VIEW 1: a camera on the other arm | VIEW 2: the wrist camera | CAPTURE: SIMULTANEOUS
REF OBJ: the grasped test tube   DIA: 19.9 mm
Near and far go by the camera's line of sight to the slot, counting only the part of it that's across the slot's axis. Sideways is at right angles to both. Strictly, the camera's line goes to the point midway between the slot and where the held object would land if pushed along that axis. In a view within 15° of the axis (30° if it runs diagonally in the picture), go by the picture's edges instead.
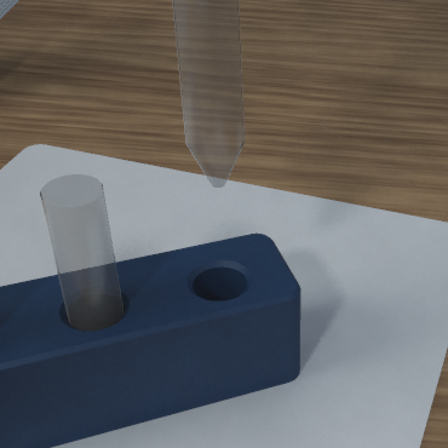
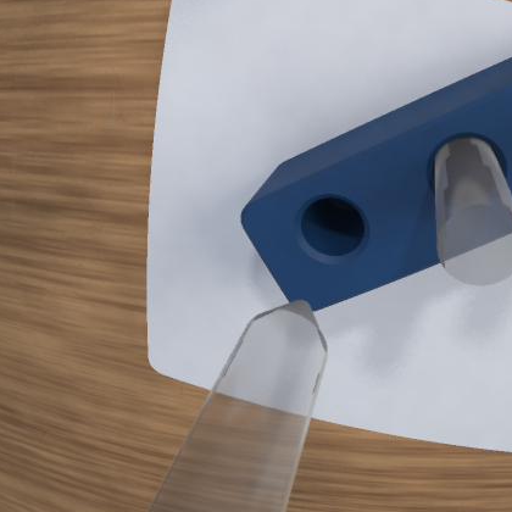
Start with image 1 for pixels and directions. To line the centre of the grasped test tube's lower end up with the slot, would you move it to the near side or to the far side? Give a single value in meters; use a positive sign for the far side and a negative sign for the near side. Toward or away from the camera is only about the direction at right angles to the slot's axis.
-0.0026

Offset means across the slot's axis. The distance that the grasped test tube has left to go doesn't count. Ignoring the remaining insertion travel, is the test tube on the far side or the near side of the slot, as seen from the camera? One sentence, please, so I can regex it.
It is on the far side.

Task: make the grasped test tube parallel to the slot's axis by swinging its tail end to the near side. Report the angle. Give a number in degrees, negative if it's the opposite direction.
-2

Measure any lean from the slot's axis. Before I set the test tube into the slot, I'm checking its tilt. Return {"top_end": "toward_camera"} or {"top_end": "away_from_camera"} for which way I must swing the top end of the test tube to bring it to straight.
{"top_end": "away_from_camera"}
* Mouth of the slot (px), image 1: [219, 279]
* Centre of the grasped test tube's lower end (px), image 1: [218, 183]
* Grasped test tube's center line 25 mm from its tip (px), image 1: [214, 122]
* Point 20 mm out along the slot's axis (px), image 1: [216, 237]
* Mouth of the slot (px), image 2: [331, 230]
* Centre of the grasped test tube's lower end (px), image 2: [301, 308]
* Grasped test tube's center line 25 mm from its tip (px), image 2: [277, 365]
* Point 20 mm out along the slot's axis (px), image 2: [320, 259]
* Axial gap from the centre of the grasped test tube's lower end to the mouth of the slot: 0.0417 m
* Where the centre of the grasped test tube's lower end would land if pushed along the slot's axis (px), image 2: [328, 238]
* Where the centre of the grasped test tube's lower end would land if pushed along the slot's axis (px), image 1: [224, 275]
